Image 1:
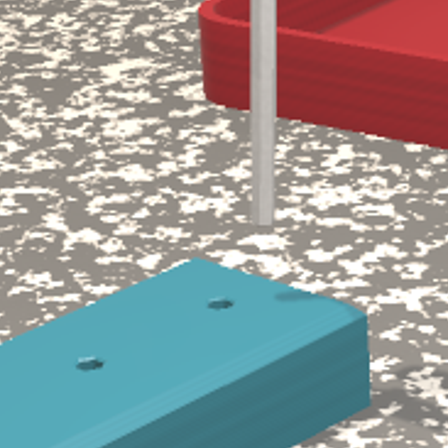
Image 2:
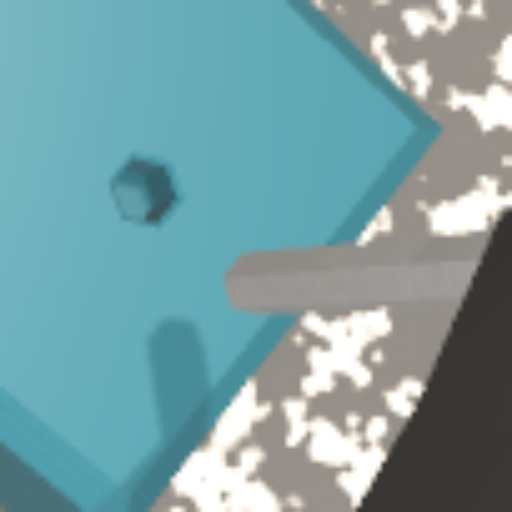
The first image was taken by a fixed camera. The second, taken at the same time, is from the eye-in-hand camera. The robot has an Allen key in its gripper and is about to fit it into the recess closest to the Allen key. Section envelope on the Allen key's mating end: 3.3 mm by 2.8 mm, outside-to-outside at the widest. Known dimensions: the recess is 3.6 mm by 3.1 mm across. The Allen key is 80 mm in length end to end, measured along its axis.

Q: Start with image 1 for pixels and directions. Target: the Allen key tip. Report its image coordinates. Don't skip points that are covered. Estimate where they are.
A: [262, 223]
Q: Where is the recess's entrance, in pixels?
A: [220, 303]
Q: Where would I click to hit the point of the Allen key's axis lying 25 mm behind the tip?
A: [264, 27]
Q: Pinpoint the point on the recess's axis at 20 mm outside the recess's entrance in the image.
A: [209, 154]
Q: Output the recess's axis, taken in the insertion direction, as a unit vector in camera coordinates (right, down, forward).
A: [0.04, 0.89, 0.45]
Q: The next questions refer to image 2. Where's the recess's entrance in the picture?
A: [147, 190]
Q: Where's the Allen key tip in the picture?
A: [250, 284]
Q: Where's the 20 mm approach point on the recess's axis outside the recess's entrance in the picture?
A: [293, 138]
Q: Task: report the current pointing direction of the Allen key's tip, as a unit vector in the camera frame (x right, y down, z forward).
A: [-0.58, 0.03, 0.81]
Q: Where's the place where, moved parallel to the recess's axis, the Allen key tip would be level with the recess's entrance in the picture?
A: [179, 301]
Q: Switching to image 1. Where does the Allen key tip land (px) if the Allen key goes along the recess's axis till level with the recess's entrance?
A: [267, 296]
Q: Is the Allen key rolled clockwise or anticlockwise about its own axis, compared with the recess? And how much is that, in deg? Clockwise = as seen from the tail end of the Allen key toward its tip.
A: 0 degrees
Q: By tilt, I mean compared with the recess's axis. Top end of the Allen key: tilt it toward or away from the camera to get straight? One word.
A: toward
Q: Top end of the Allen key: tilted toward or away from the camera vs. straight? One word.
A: away
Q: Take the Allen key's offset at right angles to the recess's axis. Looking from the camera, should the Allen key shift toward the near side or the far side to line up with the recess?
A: Near side
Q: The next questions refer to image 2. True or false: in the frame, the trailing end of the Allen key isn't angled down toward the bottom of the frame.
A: False
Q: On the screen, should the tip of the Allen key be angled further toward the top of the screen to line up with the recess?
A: No
